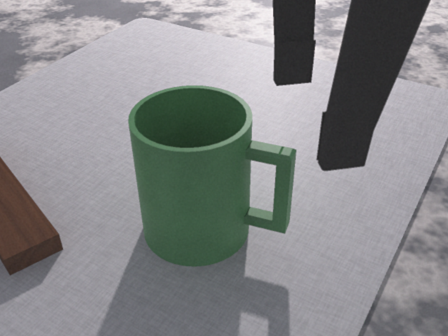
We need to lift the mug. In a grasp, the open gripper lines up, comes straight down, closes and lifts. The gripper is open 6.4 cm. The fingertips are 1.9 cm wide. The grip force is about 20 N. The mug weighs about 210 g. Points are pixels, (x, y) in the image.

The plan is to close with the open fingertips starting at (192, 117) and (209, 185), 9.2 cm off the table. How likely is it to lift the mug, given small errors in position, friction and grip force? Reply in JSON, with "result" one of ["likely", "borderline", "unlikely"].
{"result": "borderline"}
